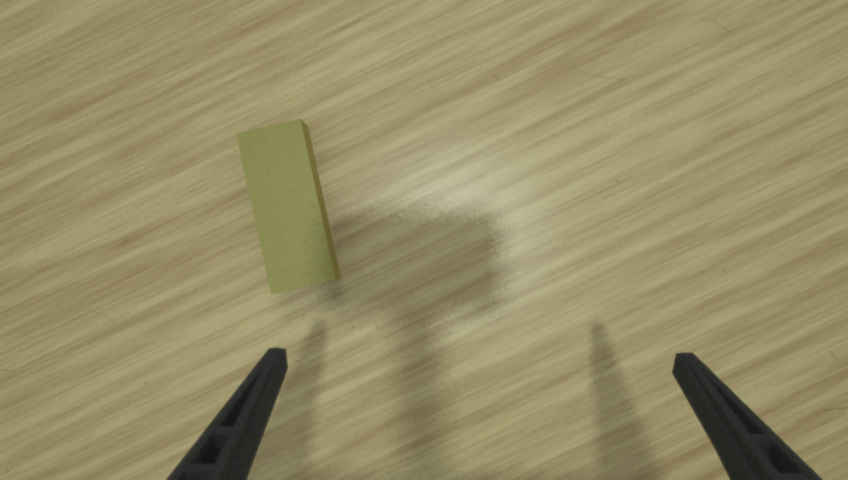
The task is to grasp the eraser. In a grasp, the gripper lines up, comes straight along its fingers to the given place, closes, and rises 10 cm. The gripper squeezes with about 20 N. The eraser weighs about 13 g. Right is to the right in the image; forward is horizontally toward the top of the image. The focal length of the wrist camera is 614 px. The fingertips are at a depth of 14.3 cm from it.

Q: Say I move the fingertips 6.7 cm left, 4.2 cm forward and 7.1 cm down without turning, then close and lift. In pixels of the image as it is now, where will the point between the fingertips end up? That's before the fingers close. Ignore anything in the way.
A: [275, 202]

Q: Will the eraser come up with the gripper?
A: Yes.

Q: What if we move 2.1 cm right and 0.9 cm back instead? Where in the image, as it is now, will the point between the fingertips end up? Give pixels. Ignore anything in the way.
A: [570, 398]

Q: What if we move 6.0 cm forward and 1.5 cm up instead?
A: [483, 86]

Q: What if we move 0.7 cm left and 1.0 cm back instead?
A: [447, 401]

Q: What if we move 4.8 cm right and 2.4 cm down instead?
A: [651, 345]

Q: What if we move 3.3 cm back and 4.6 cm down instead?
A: [468, 441]

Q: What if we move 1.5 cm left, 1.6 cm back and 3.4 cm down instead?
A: [419, 393]

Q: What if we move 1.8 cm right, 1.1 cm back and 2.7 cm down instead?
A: [539, 383]

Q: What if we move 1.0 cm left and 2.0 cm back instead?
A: [435, 447]
